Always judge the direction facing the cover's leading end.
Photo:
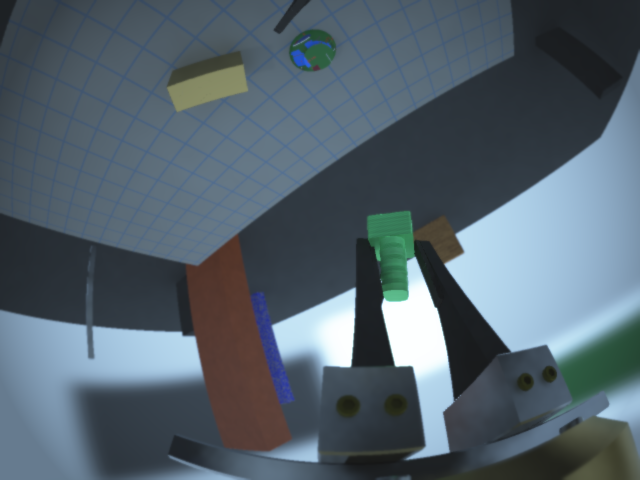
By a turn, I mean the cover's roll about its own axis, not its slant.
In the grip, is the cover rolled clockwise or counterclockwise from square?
clockwise
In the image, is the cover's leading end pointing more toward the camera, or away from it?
away
